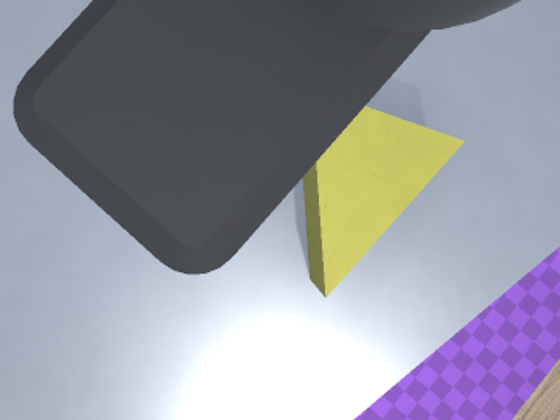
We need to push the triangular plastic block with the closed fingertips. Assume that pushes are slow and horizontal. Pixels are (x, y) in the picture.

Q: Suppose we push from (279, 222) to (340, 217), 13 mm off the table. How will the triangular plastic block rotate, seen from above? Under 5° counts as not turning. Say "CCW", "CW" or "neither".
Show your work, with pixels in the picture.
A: In the picture, it goes mostly right.
The center of mass is at (355, 174).
The push's line passes below the center of mass.
Pushing right, below the center of mass, turns it counterclockwise.
Answer: CCW
